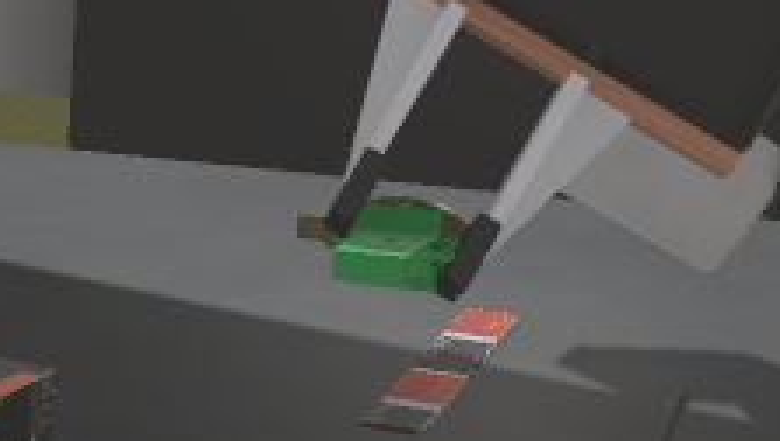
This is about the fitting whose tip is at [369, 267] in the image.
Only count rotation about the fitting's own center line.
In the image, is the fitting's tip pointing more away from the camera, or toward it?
Toward

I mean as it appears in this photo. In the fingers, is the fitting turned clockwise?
No

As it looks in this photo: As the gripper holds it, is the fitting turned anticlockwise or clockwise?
Anticlockwise

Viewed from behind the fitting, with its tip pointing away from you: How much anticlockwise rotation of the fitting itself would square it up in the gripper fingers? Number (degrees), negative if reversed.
+25
